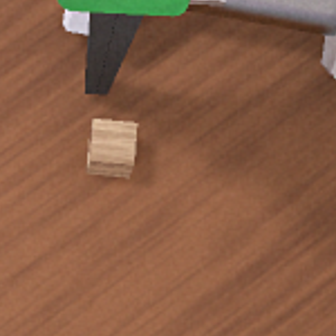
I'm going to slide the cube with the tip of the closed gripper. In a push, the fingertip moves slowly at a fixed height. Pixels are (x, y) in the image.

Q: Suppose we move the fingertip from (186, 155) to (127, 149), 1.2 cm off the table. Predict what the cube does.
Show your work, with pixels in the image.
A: In the image, it goes mostly left.
The center of mass is at (111, 148).
The push's line passes through the center of mass.
Pushing left, through the center of mass, slides it with almost no turn.
Answer: It slides along with almost no turn.
